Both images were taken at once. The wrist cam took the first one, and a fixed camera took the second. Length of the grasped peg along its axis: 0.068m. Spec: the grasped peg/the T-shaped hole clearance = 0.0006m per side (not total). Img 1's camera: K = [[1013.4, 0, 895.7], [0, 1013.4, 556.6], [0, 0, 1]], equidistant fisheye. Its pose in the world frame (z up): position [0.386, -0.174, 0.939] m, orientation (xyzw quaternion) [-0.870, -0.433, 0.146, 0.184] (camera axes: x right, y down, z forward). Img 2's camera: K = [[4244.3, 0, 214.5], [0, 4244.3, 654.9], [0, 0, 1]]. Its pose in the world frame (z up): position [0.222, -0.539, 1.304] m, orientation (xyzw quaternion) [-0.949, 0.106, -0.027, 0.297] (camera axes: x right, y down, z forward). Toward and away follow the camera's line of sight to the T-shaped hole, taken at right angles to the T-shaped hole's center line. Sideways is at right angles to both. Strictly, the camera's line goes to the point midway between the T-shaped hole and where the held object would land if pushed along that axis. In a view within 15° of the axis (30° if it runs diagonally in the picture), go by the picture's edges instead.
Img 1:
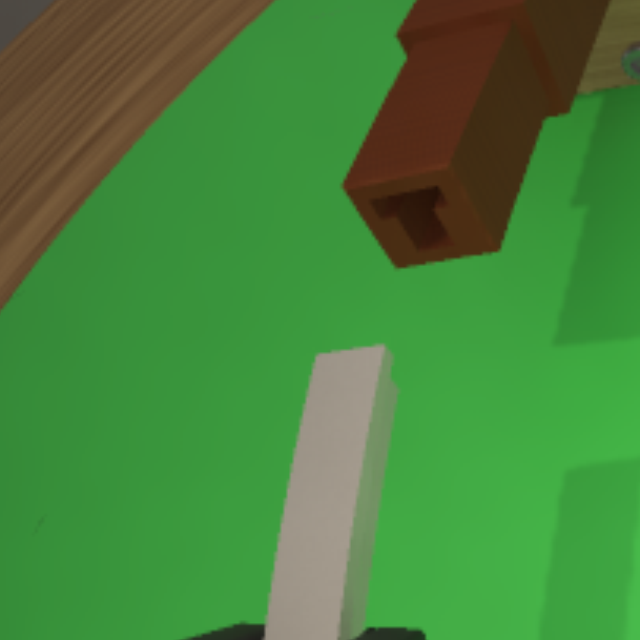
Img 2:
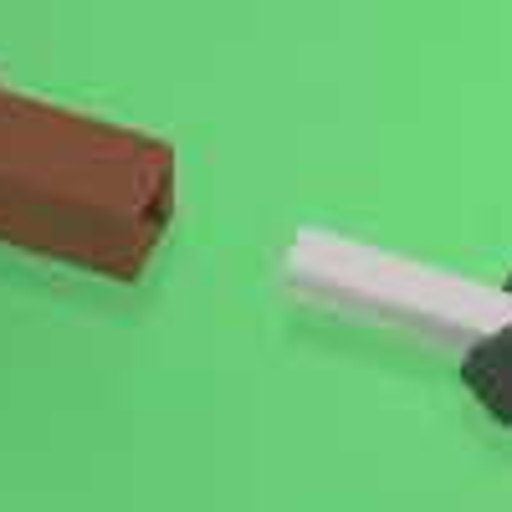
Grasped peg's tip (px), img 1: (367, 369)
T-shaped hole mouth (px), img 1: (419, 221)
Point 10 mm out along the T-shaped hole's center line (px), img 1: (393, 290)
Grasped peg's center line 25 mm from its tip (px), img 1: (327, 610)
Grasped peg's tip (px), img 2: (289, 265)
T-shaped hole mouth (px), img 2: (154, 215)
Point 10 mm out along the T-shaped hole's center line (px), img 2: (224, 237)
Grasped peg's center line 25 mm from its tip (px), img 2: (468, 325)
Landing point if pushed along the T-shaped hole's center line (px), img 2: (153, 221)
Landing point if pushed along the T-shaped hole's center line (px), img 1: (418, 226)
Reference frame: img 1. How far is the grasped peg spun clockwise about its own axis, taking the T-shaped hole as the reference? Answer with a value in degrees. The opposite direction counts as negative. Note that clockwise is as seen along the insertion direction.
5
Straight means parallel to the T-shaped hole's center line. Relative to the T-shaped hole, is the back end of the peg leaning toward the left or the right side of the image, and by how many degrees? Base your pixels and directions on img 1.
Toward the right side, 6 degrees
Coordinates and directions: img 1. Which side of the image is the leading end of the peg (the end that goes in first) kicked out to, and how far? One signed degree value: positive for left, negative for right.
6°
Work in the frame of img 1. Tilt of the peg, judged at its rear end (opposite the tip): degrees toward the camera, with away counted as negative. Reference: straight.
-2°
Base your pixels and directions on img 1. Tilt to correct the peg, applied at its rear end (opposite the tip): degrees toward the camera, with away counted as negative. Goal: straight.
2°
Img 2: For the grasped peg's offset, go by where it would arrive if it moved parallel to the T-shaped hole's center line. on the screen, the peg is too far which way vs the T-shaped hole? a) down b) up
a
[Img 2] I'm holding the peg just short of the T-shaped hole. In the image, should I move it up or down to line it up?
up
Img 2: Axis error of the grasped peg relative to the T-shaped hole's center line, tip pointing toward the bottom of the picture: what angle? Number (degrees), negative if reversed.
-1
